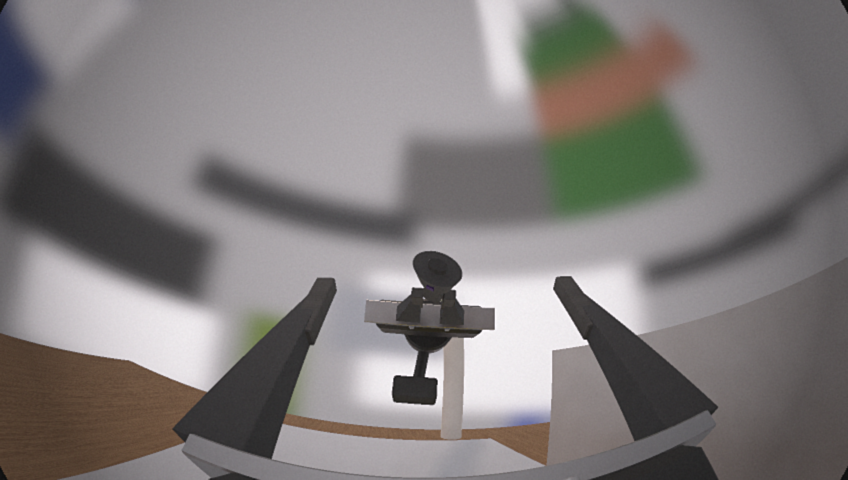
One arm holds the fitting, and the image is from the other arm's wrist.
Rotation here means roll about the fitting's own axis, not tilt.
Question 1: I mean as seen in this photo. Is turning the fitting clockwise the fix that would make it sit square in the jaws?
no

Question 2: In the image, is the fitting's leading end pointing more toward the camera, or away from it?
toward
